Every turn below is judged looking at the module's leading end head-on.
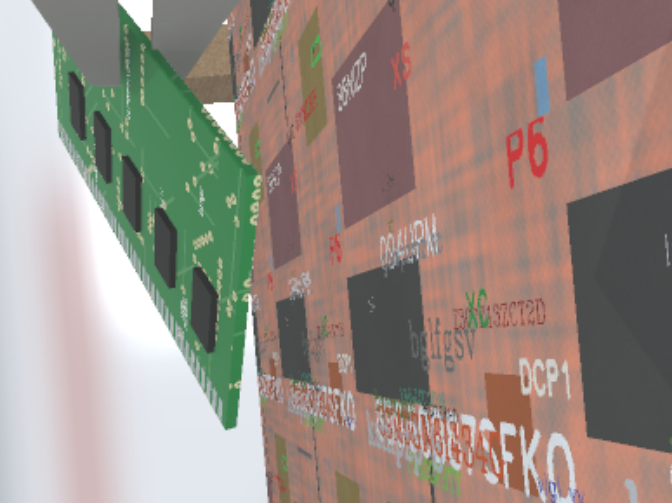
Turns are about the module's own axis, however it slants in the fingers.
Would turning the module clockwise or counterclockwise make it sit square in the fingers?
counterclockwise
